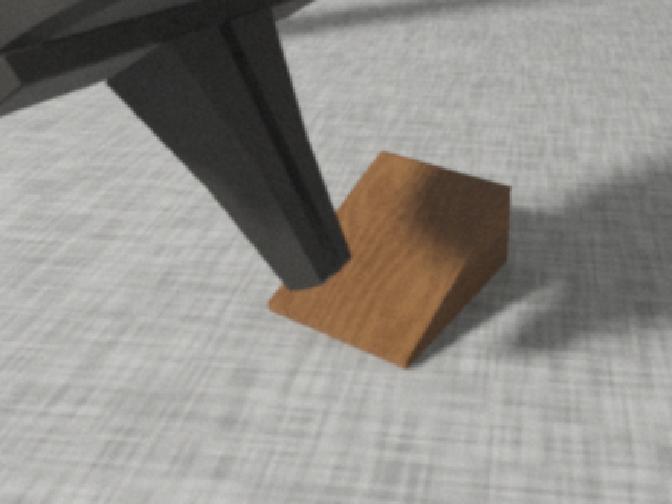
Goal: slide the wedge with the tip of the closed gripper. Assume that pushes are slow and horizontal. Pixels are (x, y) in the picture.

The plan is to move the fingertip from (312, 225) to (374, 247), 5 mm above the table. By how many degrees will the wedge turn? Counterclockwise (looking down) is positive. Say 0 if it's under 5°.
0
